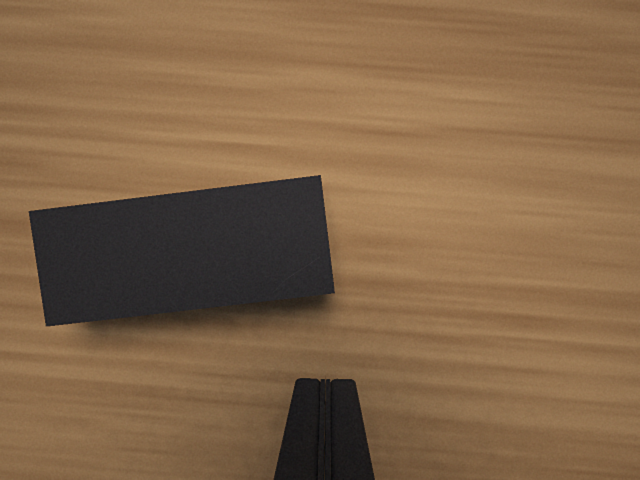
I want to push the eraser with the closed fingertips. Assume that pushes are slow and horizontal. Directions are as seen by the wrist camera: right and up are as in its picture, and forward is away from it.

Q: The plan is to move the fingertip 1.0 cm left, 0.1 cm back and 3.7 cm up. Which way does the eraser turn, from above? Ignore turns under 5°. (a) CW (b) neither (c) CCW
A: c

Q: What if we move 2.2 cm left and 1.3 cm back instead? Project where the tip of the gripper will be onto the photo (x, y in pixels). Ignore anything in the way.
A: (206, 455)
